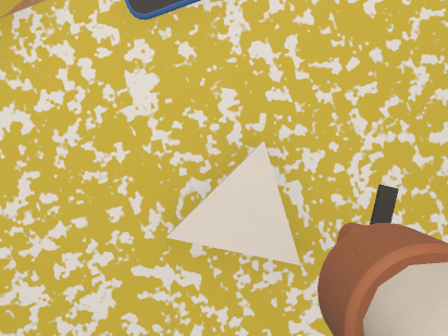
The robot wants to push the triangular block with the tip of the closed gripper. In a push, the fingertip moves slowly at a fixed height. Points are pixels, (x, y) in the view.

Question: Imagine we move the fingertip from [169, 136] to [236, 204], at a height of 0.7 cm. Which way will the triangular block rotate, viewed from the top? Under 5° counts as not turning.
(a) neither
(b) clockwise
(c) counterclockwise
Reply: a
